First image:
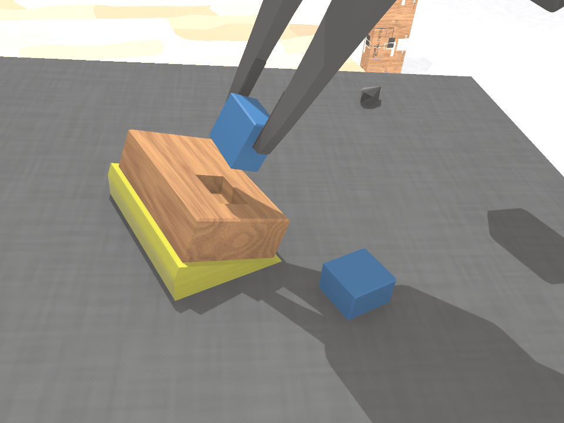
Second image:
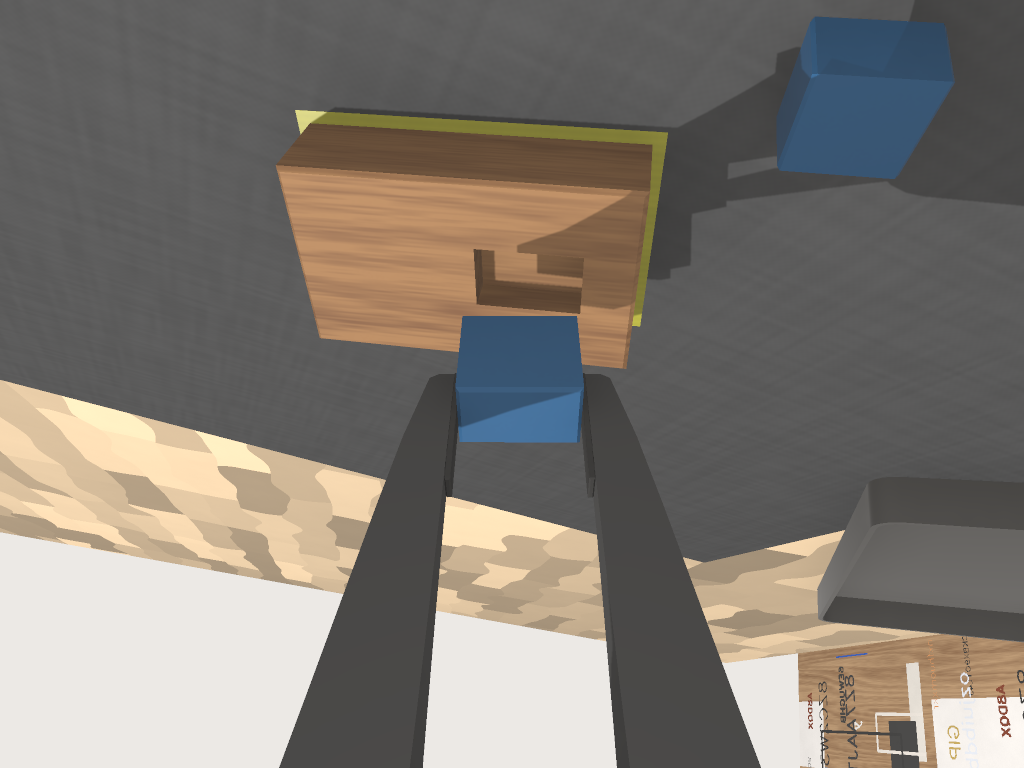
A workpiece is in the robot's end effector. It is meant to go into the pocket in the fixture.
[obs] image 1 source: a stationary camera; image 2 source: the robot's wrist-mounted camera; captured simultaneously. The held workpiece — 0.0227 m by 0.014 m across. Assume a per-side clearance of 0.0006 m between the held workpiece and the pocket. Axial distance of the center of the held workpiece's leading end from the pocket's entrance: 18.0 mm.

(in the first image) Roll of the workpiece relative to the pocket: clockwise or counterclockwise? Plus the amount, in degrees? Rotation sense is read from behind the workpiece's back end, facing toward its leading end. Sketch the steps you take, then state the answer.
Across its leading end, its midline runs from [220, 152] to [244, 156]
Matched to the pocket, that would run from [220, 152] to [244, 156]
So it's rolled about 0°
So: 0°

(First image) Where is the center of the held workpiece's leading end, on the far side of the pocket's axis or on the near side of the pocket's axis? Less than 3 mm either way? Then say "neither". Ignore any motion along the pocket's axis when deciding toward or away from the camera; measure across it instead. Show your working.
The first image: leading end at [232, 154], pocket at [221, 189]
The second image: leading end at [519, 341], pocket at [528, 282]
Let g be the gap along the axis, d the offset away from the first image's camera, and s the offset to the right in the first image
s ≈ -0.9 mm
In the first image it looks 15.6 mm out along the axis: 0.91 g + 0.42 d = 15.6
In the second image it looks 1.2 mm across the axis (right is positive): -0.89 d + 0.45 s = 1.2
Solving: g = 18.0 mm, d = -1.8 mm
So: neither

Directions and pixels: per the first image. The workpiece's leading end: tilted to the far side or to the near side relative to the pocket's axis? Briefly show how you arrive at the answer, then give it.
If it were straight, the workpiece would be seen about 69° from end-on
It's seen about 64° from end-on
Its back end leans 69 - 64 = 5° to the near side, so its leading end points to the far side
So: Far side

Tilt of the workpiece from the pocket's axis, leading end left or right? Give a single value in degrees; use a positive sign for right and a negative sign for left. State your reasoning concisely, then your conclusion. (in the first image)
Leading end at [232, 154]
20 mm back along its center line: [253, 115]
If it were straight, that would be at [248, 111]
The difference has a component of 6.4 px right
At about 2.46 px/mm, that's 6.4 / 2.46 = 2.6 mm
Its back end leans asin(2.6 / 20) = 7° that way, so its leading end points left
So: -7

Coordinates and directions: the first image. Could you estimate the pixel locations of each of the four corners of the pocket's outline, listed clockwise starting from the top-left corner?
[195, 174], [223, 176], [248, 204], [219, 203]

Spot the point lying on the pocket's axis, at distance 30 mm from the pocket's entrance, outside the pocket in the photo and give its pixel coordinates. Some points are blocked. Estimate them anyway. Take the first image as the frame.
[244, 128]

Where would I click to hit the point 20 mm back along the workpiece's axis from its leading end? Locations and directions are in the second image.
[519, 408]

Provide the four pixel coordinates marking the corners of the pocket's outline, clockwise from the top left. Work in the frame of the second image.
[473, 249], [584, 258], [580, 314], [476, 304]

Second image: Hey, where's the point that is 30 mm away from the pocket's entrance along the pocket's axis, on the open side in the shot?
[505, 374]

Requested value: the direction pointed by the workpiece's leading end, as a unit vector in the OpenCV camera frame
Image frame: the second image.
[0.01, -0.66, 0.75]

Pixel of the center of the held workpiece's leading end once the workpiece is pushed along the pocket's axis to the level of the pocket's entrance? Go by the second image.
[532, 289]

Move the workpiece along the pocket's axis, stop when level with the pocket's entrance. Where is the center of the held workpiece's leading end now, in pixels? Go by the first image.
[219, 190]

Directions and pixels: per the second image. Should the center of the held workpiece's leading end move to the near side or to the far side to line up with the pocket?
Near side

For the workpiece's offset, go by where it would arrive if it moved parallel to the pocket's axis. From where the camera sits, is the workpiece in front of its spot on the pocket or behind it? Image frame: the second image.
behind
